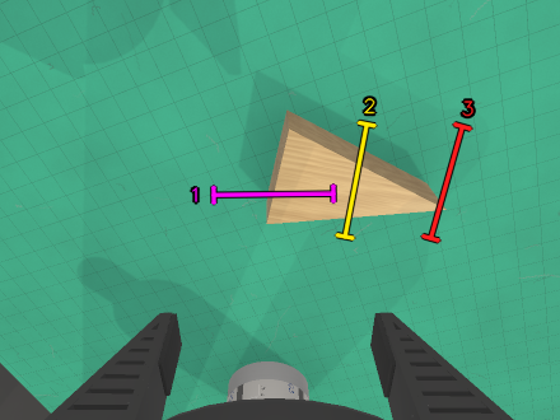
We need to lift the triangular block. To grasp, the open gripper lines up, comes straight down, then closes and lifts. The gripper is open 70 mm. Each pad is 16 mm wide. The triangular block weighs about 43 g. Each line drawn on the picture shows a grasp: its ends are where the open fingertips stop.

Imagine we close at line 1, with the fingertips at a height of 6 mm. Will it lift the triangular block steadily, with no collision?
No
